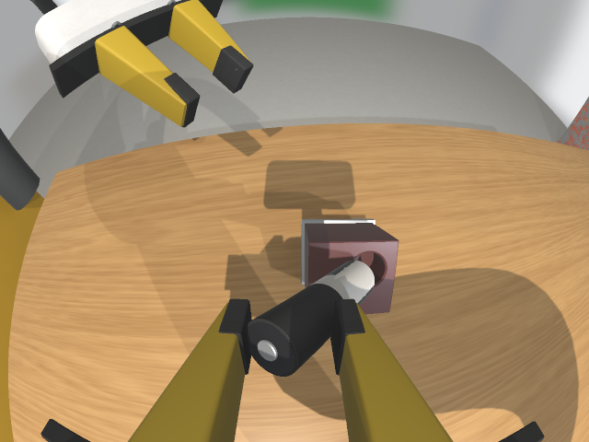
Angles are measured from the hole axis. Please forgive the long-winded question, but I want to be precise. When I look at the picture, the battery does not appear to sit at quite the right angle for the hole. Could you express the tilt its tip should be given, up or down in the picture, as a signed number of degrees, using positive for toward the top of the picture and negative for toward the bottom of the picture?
+2°
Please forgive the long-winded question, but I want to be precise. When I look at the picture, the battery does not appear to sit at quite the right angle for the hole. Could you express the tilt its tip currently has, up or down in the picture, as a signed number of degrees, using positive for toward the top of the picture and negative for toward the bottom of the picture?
-2°
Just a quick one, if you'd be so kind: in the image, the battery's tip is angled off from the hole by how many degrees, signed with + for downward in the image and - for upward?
+2°
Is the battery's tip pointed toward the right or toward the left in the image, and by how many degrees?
Toward the right, 35°
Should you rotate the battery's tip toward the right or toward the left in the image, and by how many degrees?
Toward the left, 35°
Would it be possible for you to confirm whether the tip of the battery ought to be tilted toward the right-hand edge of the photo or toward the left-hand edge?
It ought to be tilted toward the left-hand edge.
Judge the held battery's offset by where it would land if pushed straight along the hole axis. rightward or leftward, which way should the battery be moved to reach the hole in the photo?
rightward
